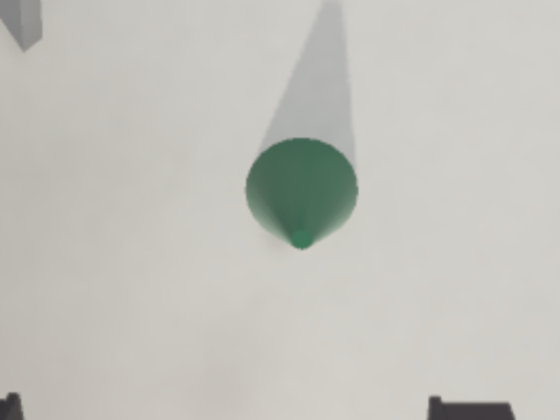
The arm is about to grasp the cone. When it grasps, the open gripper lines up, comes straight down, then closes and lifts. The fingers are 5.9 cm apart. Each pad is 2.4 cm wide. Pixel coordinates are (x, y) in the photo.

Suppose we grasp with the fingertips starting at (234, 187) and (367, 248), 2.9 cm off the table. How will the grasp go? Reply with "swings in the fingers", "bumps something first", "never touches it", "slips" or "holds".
holds
